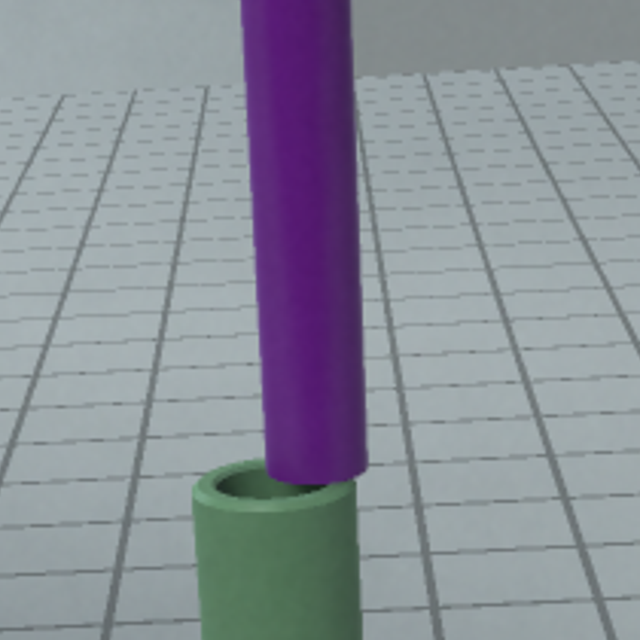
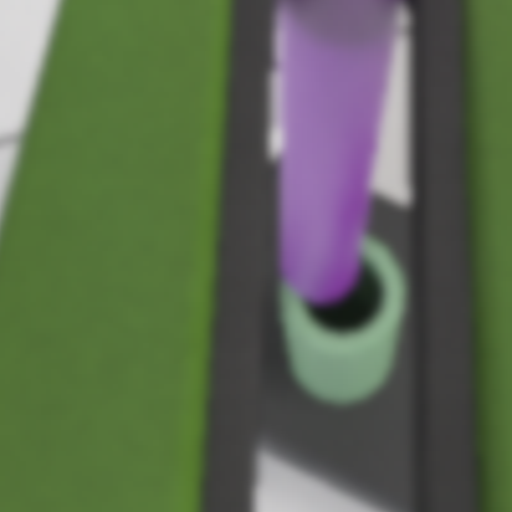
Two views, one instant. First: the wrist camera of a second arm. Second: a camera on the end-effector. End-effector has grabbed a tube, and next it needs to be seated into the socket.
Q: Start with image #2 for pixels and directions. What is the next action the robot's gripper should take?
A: Shift the tube 2 mm right and 2 mm down in the image. Then slide it straight in.
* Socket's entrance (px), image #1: x=273, y=479
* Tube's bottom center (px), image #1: x=317, y=468
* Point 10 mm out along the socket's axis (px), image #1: x=263, y=317
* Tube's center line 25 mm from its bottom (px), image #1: x=297, y=47
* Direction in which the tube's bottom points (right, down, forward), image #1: [0.06, 0.90, 0.42]
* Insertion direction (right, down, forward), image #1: [0.06, 0.91, 0.40]
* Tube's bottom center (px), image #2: x=320, y=263
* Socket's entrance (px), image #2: x=342, y=291
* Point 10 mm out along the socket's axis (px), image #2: x=342, y=271
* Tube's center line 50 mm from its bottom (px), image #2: x=331, y=121
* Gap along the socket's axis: 0 mm
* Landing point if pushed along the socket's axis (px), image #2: x=320, y=263
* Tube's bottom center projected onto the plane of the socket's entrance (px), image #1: x=317, y=471
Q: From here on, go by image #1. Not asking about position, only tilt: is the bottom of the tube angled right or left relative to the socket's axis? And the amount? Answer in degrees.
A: Left, 0.2 degrees
